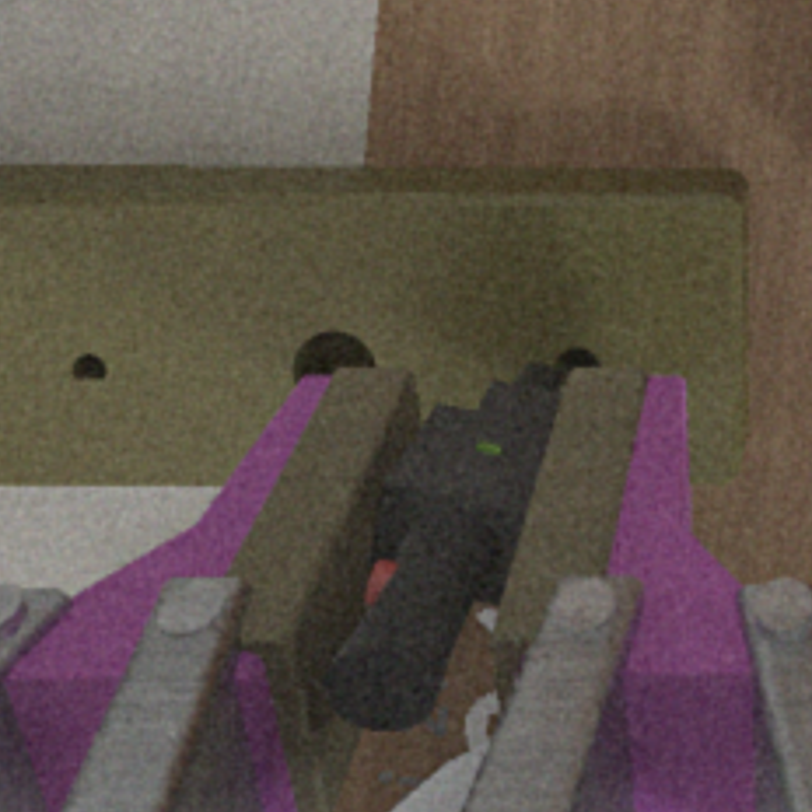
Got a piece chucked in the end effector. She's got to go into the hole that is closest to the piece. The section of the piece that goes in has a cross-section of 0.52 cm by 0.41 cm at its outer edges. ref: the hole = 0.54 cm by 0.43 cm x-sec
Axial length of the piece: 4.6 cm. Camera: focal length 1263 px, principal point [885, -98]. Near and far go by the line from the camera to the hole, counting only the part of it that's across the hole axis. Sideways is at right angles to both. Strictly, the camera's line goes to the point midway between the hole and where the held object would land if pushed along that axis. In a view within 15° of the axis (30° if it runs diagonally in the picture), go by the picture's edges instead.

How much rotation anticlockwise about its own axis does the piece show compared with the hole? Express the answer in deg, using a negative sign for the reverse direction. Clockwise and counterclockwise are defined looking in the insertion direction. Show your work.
Across its tip, its midline runs from [514, 377] to [560, 387]
Matched to the hole, that would run from [514, 382] to [560, 382]
So it's rolled about 13° clockwise
Final answer: -13
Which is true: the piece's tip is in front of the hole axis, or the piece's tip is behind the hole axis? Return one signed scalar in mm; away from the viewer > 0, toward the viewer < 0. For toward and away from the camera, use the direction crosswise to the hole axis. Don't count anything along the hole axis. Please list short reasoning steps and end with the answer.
Tip at [537, 382], hole at [577, 370]
Gap along the axis ≈ 2.1 mm
Pushed straight in, it lands at [542, 373]
Its miss has a component of 17.0 px away from the viewer
Scale that way ≈ 8.51 px/mm
Offset = 17.0 / 8.51 = 2.0 mm
Final answer: 2.0
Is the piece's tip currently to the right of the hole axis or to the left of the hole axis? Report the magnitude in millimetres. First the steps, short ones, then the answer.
Tip at [537, 382], hole at [577, 370]
Gap along the axis ≈ 2.1 mm
Pushed straight in, it lands at [542, 373]
Its miss has a component of 30.7 px to the left
Scale that way ≈ 8.94 px/mm
Offset = 30.7 / 8.94 = 3.4 mm
Final answer: 3.4 mm left
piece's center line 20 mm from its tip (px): [484, 486]
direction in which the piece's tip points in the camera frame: [-0.02, -0.11, 0.99]
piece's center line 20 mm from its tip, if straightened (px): [484, 486]
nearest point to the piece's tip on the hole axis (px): [573, 379]
